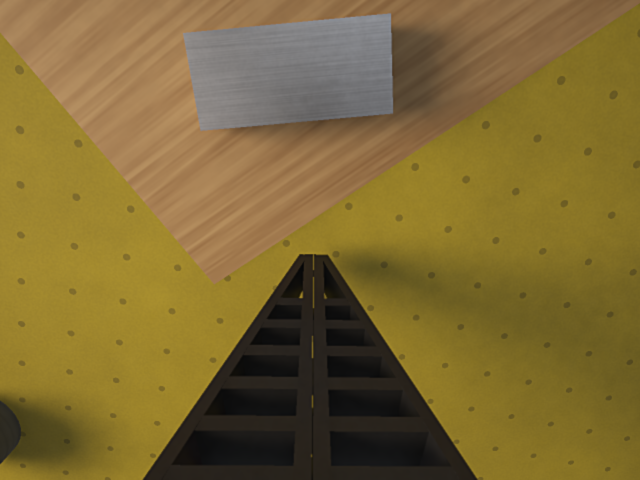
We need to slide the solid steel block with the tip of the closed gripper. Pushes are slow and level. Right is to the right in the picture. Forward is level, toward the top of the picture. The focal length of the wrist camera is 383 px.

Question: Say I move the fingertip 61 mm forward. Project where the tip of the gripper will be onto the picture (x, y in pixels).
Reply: [314, 53]

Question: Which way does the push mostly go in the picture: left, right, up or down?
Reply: up

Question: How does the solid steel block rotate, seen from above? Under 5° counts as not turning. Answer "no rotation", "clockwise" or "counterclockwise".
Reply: counterclockwise

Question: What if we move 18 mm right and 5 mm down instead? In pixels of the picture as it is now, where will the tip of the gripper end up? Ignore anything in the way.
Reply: [369, 261]

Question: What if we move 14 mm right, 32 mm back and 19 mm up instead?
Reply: [363, 393]
